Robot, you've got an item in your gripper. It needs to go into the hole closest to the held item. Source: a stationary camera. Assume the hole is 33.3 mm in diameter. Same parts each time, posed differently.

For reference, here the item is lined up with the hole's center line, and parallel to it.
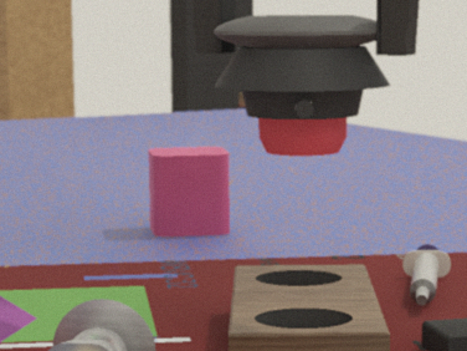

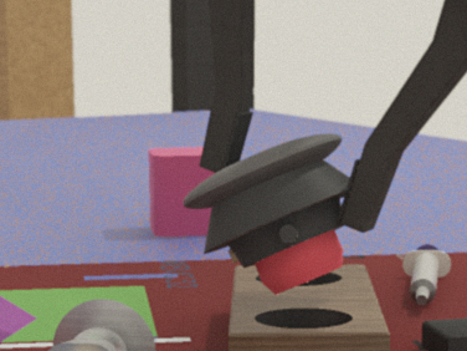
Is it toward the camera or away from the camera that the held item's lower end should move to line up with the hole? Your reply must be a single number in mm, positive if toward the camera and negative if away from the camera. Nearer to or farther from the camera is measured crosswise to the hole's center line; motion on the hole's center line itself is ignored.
-3.0

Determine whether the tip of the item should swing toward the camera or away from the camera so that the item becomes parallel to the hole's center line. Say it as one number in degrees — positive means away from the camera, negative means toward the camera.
11.2
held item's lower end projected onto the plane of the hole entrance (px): (308, 319)
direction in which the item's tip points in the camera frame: [0.39, 0.92, -0.04]
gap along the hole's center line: 13.3 mm

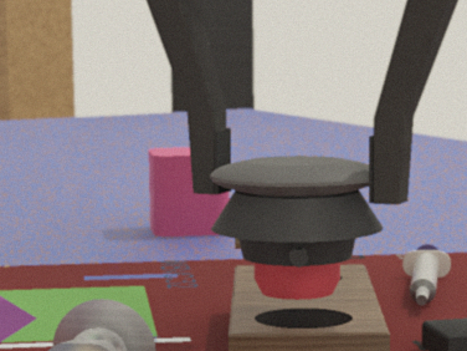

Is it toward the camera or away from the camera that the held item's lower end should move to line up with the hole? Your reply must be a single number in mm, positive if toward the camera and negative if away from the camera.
2.2

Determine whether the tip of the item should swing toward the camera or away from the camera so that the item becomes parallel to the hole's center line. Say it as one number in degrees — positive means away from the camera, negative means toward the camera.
0.0
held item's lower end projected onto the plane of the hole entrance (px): (297, 316)
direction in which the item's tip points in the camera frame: [0.01, 0.99, 0.16]
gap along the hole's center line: 8.3 mm
